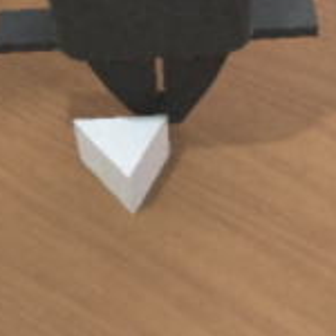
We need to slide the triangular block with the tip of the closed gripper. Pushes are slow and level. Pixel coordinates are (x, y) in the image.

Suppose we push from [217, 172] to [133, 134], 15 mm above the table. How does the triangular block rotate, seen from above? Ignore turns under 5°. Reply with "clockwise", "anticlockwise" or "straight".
anticlockwise
